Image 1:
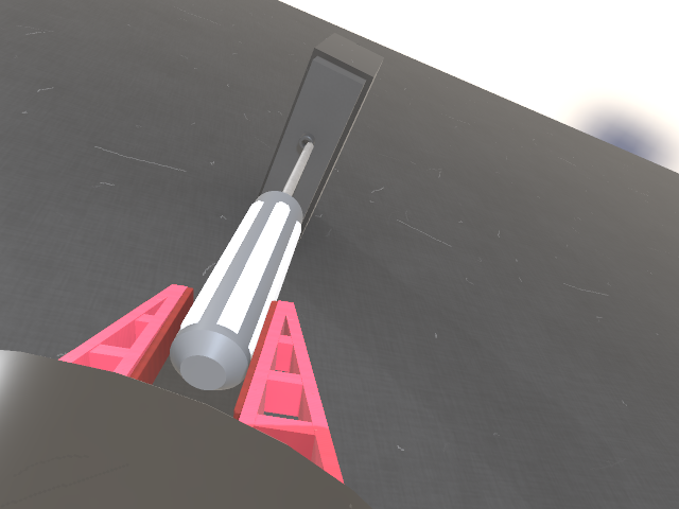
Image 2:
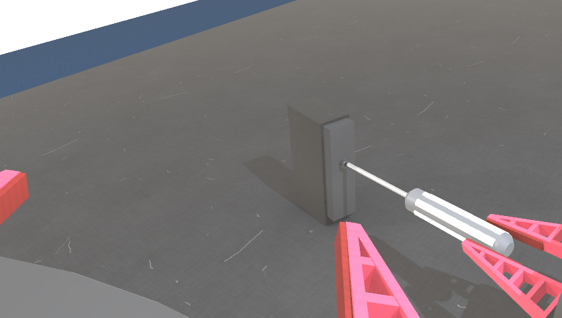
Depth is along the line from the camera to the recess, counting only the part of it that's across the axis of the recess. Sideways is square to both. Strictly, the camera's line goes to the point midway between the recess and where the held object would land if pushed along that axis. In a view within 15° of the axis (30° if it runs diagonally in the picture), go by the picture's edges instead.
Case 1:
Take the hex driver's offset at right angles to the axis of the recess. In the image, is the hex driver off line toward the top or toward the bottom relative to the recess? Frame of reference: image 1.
Toward the bottom

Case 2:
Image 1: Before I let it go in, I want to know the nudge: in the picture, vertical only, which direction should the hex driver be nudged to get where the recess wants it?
Up

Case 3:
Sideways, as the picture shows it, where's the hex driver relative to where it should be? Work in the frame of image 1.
Too far right

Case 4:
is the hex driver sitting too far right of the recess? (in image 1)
yes

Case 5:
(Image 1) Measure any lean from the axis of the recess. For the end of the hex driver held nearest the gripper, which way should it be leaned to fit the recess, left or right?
left

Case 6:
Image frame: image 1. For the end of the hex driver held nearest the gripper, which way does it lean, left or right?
right

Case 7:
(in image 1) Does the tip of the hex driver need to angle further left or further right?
Further right
